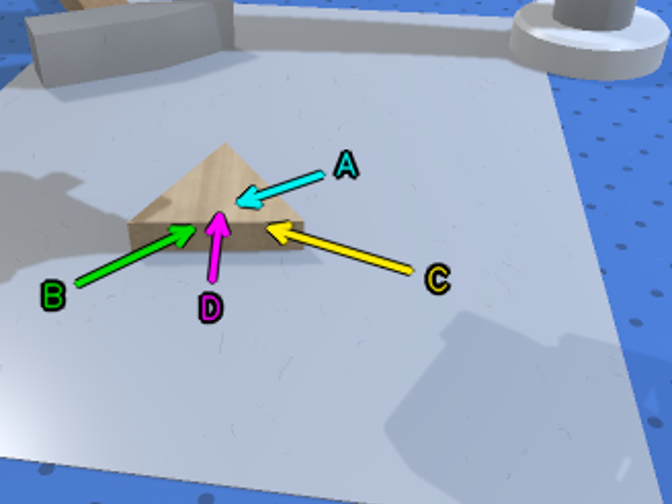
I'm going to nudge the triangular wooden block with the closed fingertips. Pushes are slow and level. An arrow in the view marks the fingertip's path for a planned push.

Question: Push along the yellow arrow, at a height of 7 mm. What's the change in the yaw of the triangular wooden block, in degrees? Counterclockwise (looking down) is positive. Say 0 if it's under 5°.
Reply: 0
